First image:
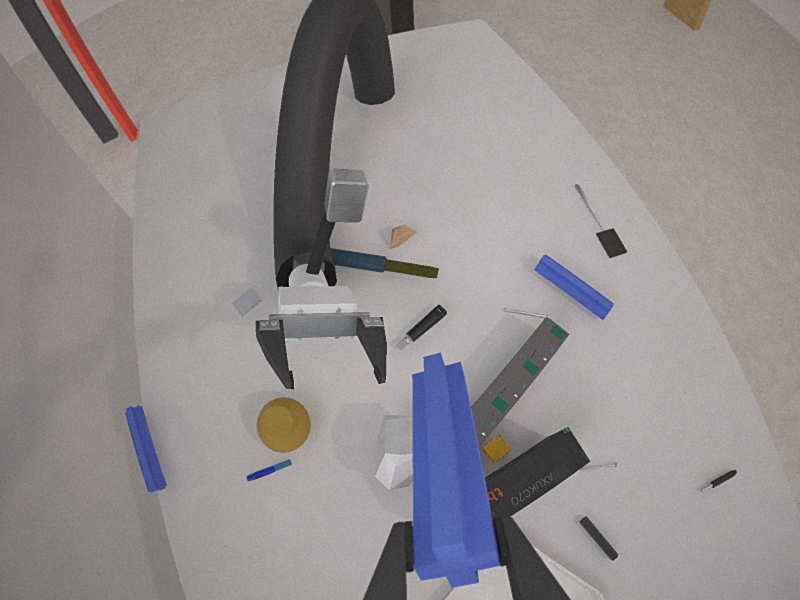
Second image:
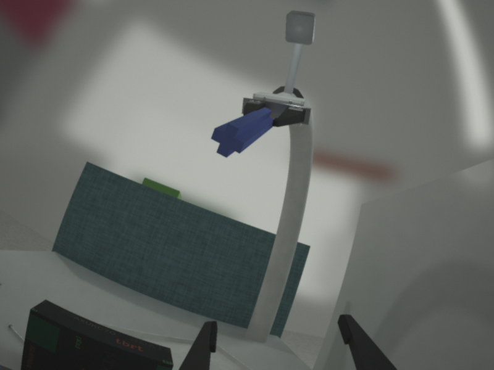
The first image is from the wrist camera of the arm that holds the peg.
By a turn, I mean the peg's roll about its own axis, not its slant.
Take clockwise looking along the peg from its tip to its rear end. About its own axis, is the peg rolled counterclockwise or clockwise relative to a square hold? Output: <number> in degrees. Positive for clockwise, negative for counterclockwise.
17
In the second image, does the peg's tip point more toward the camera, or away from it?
Toward
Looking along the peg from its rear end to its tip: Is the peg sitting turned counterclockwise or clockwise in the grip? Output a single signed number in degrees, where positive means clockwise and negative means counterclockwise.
-17
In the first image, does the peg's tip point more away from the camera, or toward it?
Away
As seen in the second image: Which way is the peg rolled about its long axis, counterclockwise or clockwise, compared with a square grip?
Clockwise
